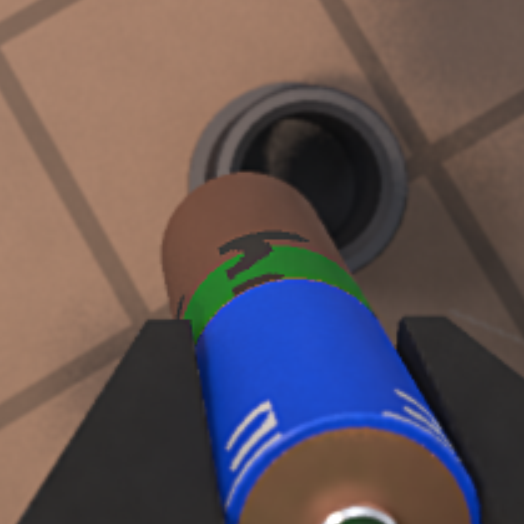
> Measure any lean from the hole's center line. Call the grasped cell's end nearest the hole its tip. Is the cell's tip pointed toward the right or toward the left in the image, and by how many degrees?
Toward the left, 3°
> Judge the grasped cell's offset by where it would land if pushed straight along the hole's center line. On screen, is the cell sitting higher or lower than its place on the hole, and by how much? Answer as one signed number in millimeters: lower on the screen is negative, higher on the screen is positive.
-6.1 mm
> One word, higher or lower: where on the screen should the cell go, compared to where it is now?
higher
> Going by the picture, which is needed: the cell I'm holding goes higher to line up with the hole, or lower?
higher
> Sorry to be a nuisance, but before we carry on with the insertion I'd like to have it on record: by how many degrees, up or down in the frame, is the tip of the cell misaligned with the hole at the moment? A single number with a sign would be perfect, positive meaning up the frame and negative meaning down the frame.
+16°
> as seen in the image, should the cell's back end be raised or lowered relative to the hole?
it should be raised.
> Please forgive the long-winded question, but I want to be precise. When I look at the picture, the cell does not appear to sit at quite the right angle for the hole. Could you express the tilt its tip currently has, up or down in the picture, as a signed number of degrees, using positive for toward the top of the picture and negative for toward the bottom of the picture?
+16°
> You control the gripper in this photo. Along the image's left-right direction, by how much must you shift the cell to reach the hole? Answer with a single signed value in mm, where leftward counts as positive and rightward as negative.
-10.8 mm
